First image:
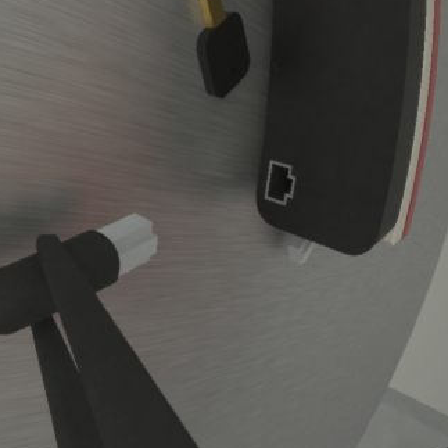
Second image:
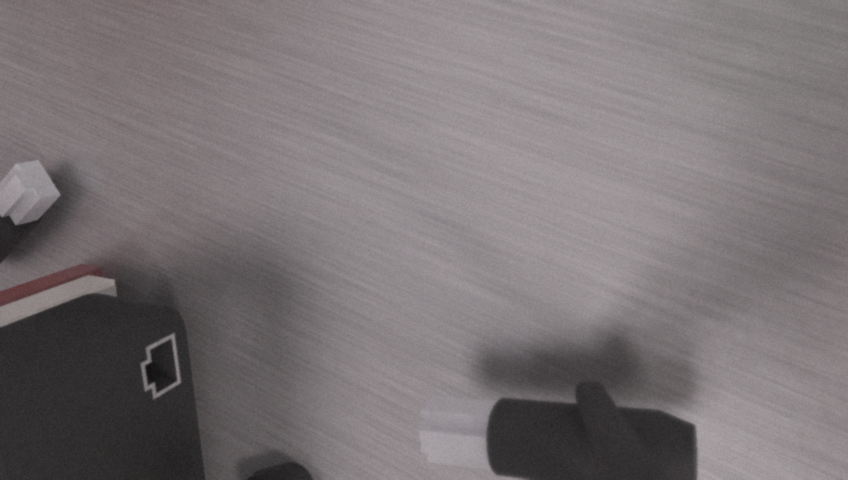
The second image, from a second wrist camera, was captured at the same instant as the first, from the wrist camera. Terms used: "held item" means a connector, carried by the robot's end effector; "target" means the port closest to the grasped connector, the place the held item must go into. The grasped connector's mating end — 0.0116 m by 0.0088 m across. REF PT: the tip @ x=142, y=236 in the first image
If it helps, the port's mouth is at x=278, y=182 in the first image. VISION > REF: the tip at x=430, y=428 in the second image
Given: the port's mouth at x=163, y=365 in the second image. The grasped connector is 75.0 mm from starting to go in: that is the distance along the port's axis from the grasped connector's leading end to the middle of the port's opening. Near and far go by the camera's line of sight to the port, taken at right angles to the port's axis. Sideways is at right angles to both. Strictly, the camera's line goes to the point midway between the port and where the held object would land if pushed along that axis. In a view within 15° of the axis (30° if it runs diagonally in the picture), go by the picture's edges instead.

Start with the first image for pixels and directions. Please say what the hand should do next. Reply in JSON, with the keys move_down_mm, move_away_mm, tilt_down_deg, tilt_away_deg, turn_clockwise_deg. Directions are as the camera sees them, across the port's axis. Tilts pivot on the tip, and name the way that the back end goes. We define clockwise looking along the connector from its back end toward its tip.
{"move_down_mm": -0.7, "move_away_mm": 0.1, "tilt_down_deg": -6, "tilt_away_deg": -5, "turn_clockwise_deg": -2}
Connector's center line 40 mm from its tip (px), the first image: x=19, y=295
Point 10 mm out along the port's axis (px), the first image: x=264, y=188
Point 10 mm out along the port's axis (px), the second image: x=193, y=372
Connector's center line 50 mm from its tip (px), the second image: x=686, y=455
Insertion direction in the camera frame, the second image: [-0.91, -0.10, 0.40]
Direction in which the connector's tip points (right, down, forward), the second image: [-0.90, 0.03, 0.43]
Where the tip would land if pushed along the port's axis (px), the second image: x=162, y=364
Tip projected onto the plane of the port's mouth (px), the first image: x=279, y=184
